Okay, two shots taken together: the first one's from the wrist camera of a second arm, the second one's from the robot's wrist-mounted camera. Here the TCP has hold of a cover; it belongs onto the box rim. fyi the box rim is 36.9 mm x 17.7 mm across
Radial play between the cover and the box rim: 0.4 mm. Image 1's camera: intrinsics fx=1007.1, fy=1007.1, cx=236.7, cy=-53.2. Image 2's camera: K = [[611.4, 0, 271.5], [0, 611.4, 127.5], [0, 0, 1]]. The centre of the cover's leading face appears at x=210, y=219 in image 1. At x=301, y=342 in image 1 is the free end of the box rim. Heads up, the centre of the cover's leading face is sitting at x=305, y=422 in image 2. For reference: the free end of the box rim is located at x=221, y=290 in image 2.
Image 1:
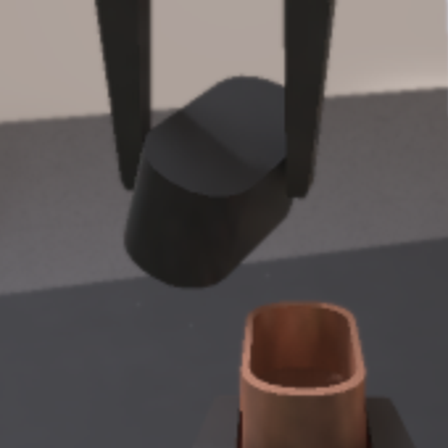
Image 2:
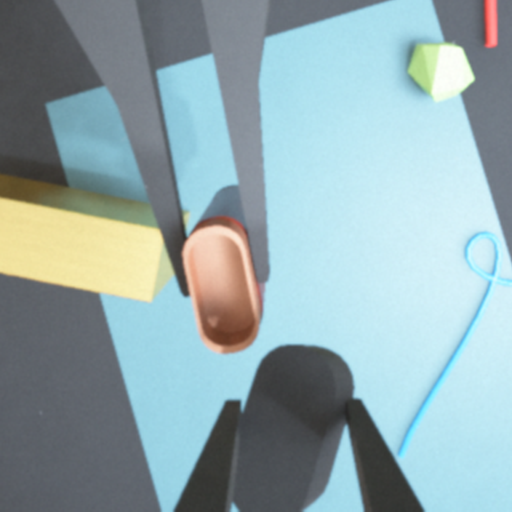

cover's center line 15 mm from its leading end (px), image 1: x=227, y=157
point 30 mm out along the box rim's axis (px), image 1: x=299, y=147
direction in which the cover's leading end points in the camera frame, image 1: [-0.22, 0.88, 0.43]
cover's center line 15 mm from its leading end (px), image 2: x=288, y=428
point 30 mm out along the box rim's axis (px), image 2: x=209, y=330
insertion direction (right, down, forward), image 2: [0.01, -0.05, 1.00]
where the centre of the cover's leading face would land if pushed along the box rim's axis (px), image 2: x=303, y=406
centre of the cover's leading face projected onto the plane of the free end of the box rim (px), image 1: x=211, y=267
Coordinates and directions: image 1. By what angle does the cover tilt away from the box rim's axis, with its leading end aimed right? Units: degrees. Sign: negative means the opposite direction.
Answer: -13
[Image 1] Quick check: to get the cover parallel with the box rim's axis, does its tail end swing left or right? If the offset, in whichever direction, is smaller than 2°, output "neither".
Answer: left
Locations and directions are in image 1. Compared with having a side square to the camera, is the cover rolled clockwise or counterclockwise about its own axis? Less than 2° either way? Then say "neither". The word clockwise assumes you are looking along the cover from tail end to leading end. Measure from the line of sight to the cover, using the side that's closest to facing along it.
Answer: clockwise
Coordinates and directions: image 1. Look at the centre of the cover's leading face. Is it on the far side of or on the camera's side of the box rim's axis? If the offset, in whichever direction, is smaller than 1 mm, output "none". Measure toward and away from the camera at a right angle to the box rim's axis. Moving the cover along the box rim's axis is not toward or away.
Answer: far side
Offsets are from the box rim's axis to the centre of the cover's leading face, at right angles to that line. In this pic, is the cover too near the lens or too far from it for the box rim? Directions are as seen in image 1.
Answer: Too far
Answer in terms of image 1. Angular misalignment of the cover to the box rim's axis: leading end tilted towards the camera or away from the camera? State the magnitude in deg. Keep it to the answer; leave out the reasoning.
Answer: 27° away
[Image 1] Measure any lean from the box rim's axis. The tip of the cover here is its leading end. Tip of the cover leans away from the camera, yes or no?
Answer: Yes
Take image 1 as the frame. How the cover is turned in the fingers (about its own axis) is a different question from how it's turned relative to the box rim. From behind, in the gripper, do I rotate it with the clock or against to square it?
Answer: against
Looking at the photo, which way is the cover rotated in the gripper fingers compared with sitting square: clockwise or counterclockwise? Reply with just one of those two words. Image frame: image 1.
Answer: clockwise
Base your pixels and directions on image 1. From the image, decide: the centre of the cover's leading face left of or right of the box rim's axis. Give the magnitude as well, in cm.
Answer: 1.5 cm left
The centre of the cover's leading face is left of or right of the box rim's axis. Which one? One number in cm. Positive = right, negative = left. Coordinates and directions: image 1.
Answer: -1.5
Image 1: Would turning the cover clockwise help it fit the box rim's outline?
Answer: No.
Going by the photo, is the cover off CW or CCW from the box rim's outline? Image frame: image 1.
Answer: It's off 27° CW.
